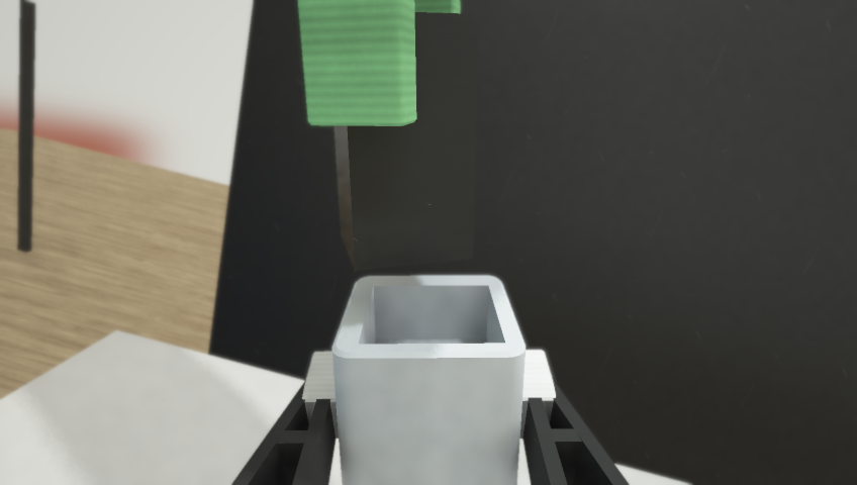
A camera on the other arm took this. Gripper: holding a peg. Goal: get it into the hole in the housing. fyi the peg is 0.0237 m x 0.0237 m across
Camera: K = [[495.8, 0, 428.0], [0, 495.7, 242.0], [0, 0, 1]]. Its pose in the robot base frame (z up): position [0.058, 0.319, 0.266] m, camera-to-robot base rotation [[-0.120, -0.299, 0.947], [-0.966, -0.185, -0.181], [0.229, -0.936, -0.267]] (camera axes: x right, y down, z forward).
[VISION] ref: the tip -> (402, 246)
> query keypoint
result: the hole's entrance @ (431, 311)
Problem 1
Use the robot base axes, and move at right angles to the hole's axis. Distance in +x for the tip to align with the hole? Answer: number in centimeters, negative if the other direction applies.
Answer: -0.85
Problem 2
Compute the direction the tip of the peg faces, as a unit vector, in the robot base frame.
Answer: [0.01, -0.24, -0.97]
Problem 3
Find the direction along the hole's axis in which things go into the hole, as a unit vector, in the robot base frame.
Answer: [0.01, -0.24, -0.97]
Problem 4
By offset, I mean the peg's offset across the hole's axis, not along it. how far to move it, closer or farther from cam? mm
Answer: closer, 8.0 mm
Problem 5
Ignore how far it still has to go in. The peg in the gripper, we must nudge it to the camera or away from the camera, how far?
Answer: To the camera, 8.0 mm.
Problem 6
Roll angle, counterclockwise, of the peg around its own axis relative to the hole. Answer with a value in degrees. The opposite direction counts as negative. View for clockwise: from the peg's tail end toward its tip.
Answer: 16
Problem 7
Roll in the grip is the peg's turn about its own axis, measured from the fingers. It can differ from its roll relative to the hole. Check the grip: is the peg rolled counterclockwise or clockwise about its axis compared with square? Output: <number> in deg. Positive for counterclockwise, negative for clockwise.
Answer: 29
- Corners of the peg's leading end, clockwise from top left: (340, 235), (438, 226), (472, 258), (355, 270)
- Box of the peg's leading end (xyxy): [340, 226, 472, 270]
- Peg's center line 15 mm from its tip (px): (400, 177)
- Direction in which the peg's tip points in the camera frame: [0.01, 0.95, 0.31]
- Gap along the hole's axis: 1.18 cm
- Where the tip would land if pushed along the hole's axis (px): (403, 295)
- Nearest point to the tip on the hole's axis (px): (431, 258)
